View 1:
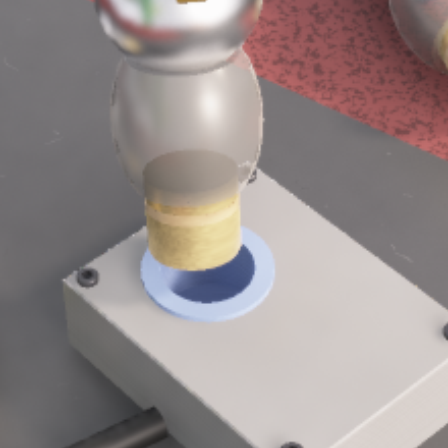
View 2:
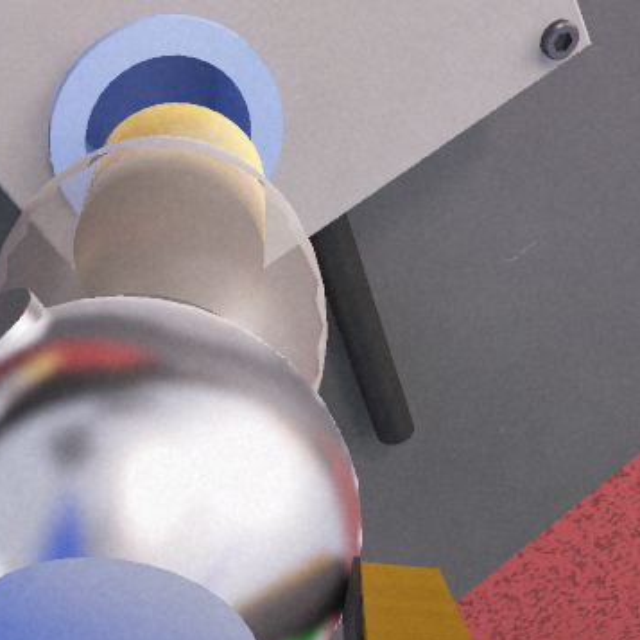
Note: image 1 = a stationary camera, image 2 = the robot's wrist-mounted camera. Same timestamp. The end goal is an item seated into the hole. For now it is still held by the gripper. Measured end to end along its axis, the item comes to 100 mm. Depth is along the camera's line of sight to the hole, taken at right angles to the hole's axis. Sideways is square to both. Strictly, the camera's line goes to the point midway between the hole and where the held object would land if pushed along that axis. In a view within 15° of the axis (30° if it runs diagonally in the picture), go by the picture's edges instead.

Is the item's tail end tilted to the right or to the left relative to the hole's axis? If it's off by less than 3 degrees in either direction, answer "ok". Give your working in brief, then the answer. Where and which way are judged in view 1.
Tip at (195, 248)
50 mm back along its center line: (185, 94)
If it were straight, that would be at (188, 123)
The difference has a component of 2.4 px to the left
At about 3.55 px/mm, that's 2.4 / 3.55 = 0.7 mm
Its tail end leans asin(0.7 / 50) = 1° that way, so its tip points to the right
=> ok

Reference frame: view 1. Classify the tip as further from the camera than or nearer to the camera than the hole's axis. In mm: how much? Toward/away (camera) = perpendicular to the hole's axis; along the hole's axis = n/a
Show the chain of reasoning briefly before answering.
View 1: tip at (195, 248), hole at (207, 267)
View 2: tip at (180, 182), hole at (169, 140)
Let g be the gap along the axis, d the offset away from view 1's camera, and s the offset to the right in view 1
s ≈ -3.4 mm
In view 1 it looks 5.8 mm out along the axis: 0.68 g + 0.73 d = 5.8
In view 2 it looks 6.6 mm out along the axis: 0.45 g - 0.48 d - 0.75 s = 6.6
Solving: g = 8.8 mm, d = -0.2 mm
=> 0.2 mm nearer

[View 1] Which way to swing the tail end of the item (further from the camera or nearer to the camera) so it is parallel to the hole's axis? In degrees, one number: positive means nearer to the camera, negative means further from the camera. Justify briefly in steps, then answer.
If it were straight, the item would be seen about 44° from end-on
It's seen about 61° from end-on
Its tail end leans 61 - 44 = 17° further from the camera, so its tip points nearer to the camera
=> 17
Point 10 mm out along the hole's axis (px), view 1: (206, 244)
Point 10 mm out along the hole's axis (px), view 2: (183, 166)
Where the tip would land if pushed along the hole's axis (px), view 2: (169, 159)
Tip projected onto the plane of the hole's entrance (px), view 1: (196, 268)

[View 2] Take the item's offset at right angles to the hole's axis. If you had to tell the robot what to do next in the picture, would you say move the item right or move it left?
I'd say move it right.

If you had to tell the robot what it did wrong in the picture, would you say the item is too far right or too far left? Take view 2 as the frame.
I'd say it's too far left.

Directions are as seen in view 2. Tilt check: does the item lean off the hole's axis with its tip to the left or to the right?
Right
